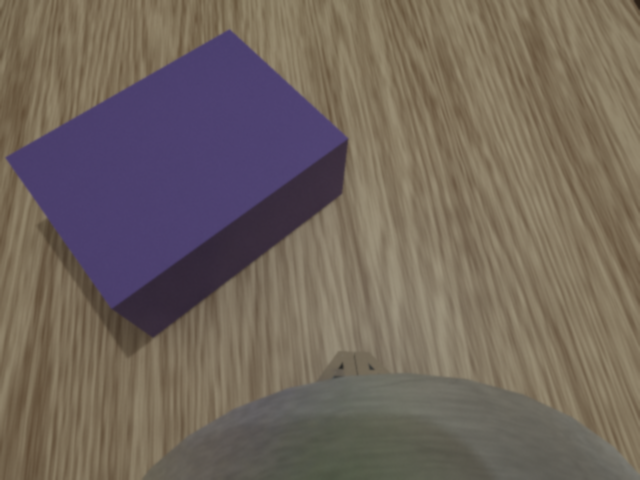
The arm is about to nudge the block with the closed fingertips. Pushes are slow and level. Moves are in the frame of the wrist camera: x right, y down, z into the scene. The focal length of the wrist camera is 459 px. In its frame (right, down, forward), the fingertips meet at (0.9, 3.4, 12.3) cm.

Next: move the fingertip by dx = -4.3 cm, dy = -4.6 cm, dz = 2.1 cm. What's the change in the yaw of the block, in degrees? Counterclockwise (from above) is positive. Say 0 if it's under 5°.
0
